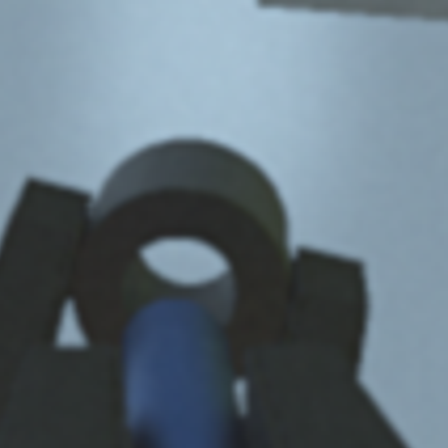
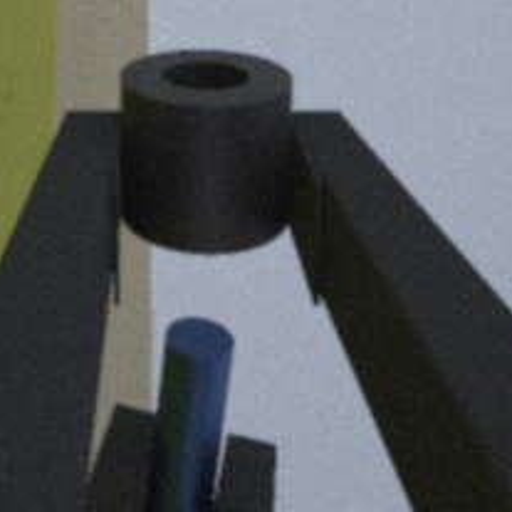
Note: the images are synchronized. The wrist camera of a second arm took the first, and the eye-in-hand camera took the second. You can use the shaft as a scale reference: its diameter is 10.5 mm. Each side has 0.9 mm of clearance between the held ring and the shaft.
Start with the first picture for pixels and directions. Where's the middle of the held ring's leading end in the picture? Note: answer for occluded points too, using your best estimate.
(179, 293)
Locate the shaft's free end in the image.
(174, 349)
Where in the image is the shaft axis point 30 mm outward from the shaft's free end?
(163, 254)
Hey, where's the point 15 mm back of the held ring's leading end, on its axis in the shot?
(186, 250)
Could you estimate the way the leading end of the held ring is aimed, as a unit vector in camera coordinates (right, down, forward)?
[-0.12, 0.20, -0.97]
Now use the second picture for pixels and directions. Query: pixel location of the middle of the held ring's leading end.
(204, 214)
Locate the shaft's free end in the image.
(199, 337)
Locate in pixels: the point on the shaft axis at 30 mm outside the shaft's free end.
(222, 153)
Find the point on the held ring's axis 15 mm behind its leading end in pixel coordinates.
(205, 117)
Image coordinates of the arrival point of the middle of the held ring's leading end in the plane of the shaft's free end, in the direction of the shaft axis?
(188, 340)
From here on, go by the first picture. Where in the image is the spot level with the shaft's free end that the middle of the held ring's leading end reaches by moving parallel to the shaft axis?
(189, 363)
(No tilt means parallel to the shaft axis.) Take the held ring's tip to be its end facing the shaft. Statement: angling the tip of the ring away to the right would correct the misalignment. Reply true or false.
true
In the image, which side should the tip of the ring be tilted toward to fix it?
Right
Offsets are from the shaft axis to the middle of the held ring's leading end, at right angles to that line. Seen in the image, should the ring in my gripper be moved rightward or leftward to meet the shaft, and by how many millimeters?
Leftward, 1.2 mm
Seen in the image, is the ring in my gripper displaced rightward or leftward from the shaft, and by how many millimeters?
Rightward, 1.2 mm
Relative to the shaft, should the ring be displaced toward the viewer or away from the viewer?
Toward the viewer
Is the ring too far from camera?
Yes
